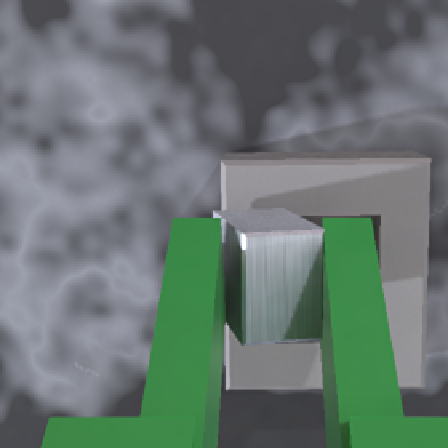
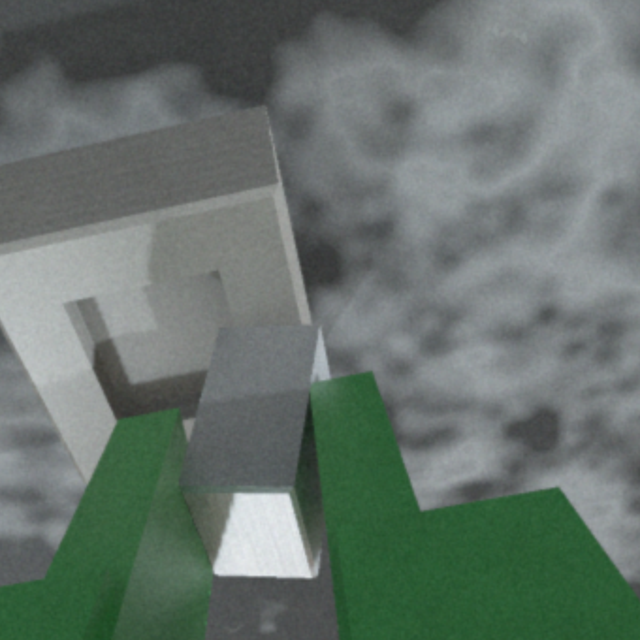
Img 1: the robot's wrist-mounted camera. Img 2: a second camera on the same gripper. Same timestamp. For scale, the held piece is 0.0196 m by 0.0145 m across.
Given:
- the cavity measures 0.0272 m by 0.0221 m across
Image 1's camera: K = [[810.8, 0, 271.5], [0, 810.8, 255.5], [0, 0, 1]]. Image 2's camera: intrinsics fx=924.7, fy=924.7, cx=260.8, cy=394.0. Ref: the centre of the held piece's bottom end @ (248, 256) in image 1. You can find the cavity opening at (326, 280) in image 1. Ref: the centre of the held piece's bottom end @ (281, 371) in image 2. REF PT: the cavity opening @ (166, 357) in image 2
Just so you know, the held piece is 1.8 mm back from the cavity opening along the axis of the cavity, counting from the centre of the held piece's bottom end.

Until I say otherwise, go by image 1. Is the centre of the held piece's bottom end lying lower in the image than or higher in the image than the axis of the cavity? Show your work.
Leading end at (248, 256), cavity at (326, 280)
Gap along the axis ≈ 1.8 mm
Pushed straight in, it lands at (248, 254)
Its miss has a component of 26.0 px up in the image
Scale that way ≈ 4.72 px/mm
Offset = 26.0 / 4.72 = 5.5 mm
So: Higher

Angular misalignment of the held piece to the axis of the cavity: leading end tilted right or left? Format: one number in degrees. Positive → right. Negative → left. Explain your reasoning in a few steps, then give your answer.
Leading end at (248, 256)
20 mm back along its center line: (271, 276)
If it were straight, that would be at (245, 278)
The difference has a component of 26.1 px right
At about 5.54 px/mm, that's 26.1 / 5.54 = 4.7 mm
Its tail end leans asin(4.7 / 20) = 14° that way, so its leading end points left
So: -14

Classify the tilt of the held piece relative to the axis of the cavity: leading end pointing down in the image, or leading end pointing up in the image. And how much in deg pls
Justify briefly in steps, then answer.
Leading end at (248, 256)
20 mm back along its center line: (271, 276)
If it were straight, that would be at (245, 278)
The difference has a component of 0.8 px up in the image
At about 5.4 px/mm, that's 0.8 / 5.4 = 0.1 mm
Its tail end leans asin(0.1 / 20) = 0° that way
So: 0°

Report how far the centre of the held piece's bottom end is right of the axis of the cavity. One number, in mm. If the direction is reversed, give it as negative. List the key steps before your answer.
Leading end at (248, 256), cavity at (326, 280)
Gap along the axis ≈ 1.8 mm
Pushed straight in, it lands at (248, 254)
Its miss has a component of 77.8 px left
Scale that way ≈ 4.83 px/mm
Offset = 77.8 / 4.83 = 16.1 mm
So: -16.1
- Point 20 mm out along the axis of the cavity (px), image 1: (333, 305)
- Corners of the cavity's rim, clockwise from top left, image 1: (272, 216), (380, 215), (378, 342), (273, 343)
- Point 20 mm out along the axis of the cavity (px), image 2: (167, 460)
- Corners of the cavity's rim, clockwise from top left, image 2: (62, 303), (218, 270), (258, 405), (121, 432)
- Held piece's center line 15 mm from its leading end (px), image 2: (266, 449)
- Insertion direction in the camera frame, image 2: [-0.08, -0.70, 0.71]
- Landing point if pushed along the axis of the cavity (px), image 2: (280, 363)

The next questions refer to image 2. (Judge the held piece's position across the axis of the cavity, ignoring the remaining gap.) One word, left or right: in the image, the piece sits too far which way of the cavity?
right

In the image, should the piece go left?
Yes
